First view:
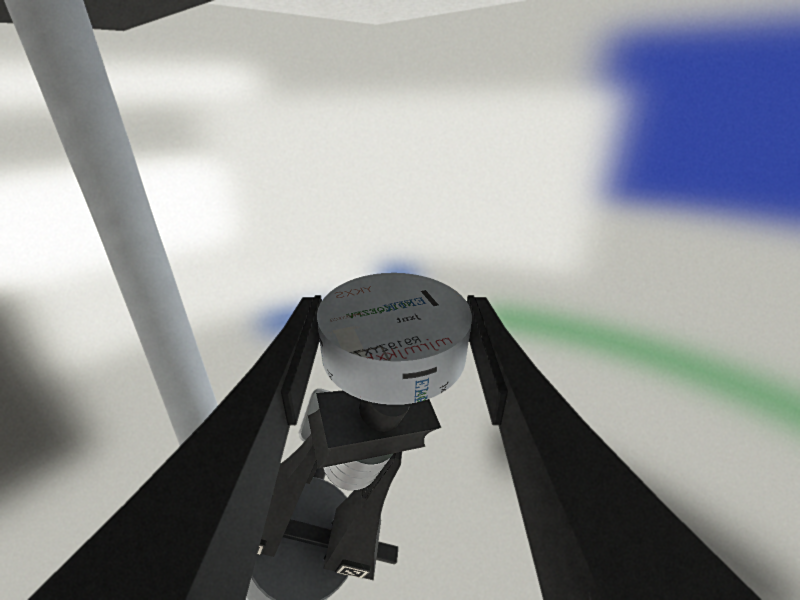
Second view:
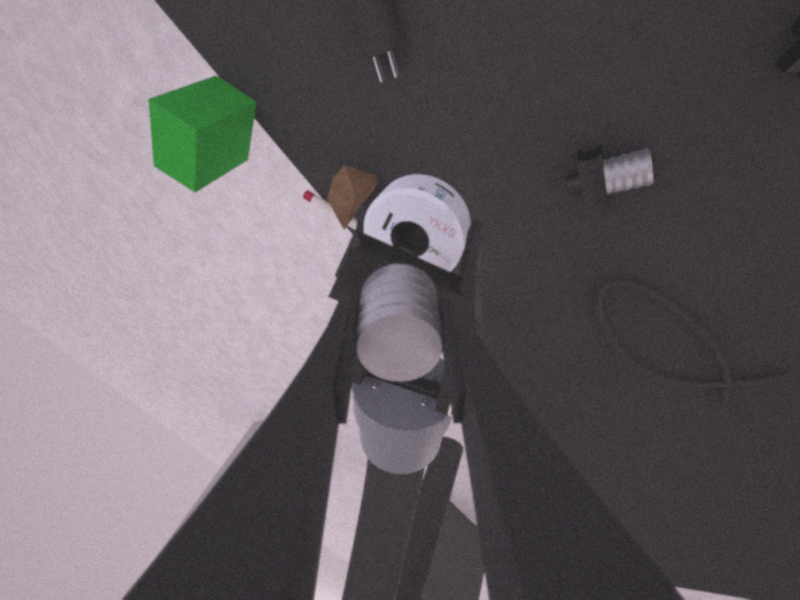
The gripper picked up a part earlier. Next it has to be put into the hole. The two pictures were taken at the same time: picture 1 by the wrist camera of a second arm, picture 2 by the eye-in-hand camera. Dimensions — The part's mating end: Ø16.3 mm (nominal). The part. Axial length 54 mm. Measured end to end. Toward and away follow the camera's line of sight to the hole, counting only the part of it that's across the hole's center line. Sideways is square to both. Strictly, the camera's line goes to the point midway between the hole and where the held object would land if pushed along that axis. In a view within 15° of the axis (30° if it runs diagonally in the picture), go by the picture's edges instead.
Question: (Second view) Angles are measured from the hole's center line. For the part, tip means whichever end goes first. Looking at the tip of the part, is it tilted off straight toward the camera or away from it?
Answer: Away

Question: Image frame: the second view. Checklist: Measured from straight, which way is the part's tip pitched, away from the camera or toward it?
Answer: The tip is pitched 16° away from the camera.
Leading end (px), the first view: (389, 396)
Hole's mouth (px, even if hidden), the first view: (395, 353)
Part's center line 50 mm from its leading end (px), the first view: (352, 458)
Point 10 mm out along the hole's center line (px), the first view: (394, 375)
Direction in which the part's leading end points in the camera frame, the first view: [0.33, -0.70, -0.63]
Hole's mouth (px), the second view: (409, 239)
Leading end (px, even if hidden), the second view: (398, 264)
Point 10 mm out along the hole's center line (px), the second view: (402, 251)
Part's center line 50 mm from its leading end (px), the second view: (399, 341)
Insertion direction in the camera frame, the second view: [0.34, -0.59, 0.73]
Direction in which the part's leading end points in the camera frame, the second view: [0.01, -0.52, 0.86]
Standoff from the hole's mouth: 19 mm
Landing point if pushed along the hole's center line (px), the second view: (413, 241)
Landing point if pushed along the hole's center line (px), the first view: (389, 354)
